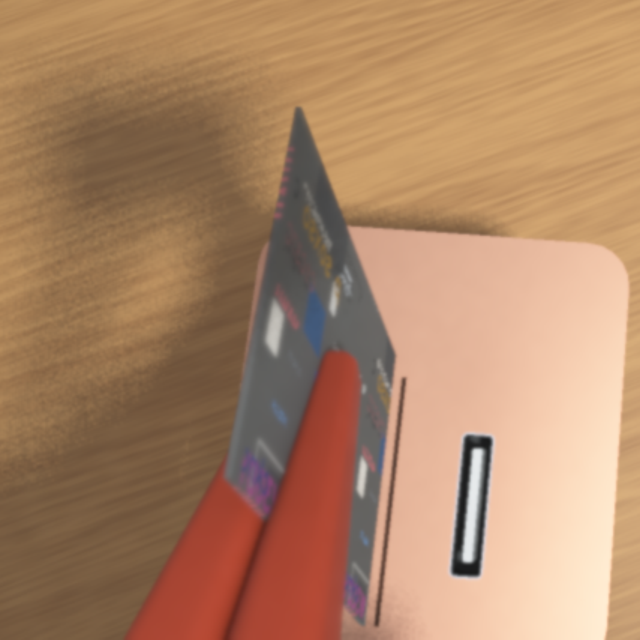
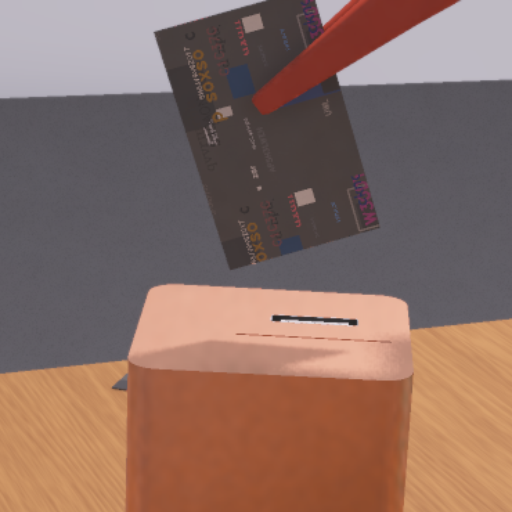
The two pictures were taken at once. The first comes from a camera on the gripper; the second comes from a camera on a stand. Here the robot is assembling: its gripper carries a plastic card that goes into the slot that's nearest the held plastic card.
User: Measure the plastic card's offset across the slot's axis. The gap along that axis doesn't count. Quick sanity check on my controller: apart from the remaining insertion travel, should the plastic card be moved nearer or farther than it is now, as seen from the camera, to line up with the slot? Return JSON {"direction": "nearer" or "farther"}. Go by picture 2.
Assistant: {"direction": "nearer"}

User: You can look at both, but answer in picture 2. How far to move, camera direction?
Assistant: 3 mm toward the camera.

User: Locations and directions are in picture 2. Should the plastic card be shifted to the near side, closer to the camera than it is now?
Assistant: Yes

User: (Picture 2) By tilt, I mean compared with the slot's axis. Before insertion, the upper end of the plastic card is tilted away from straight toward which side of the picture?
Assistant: Left

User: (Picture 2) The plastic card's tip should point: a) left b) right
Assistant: a

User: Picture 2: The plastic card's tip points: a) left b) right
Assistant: b

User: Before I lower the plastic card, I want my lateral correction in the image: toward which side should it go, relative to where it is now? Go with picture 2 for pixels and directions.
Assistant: The right.
